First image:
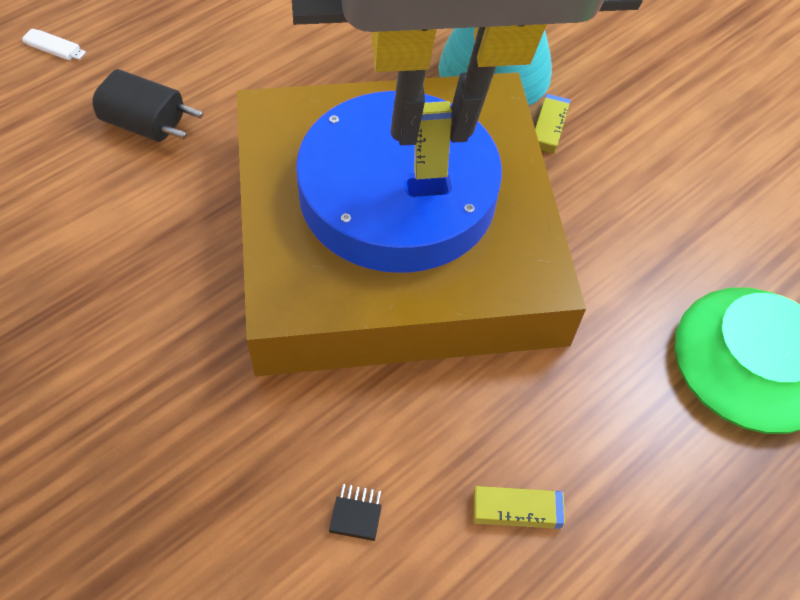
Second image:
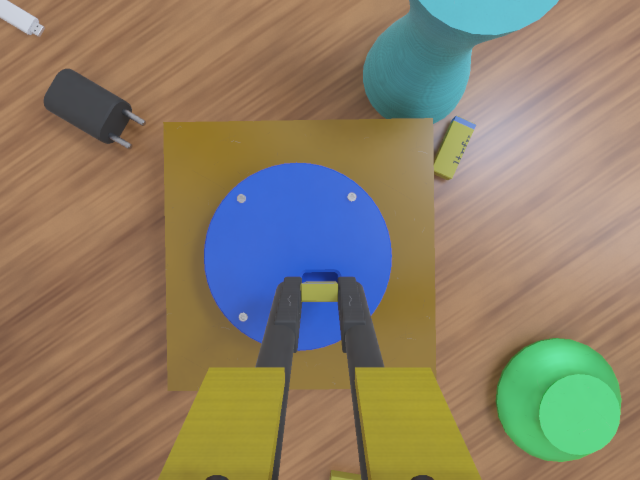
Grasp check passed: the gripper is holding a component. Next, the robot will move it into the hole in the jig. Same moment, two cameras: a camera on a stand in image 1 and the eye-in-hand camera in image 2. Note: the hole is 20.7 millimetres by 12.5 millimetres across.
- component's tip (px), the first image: (430, 173)
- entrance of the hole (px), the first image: (427, 184)
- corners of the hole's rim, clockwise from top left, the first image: (406, 176), (445, 173), (449, 191), (409, 195)
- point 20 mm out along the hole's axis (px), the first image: (430, 157)
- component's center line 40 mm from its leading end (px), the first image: (433, 111)
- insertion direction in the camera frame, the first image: [-0.04, 0.53, 0.85]
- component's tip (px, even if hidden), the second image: (321, 288)
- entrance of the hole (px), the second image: (320, 283)
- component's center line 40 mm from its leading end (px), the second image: (319, 292)
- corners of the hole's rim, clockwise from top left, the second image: (301, 272), (338, 272), (338, 294), (302, 294)
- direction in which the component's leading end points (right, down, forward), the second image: [0.02, 0.09, 1.00]
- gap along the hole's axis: 10.1 mm
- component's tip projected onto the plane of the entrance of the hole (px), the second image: (321, 286)
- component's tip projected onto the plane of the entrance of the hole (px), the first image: (429, 186)
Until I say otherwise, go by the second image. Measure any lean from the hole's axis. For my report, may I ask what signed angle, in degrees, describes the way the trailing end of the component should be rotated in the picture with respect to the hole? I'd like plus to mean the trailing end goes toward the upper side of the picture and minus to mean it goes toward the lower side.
-5°
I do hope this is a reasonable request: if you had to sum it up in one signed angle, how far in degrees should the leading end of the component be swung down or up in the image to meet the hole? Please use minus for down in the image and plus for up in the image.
+5°
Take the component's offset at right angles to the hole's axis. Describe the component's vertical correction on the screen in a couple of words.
Move it up
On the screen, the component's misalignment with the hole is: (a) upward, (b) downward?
(b) downward
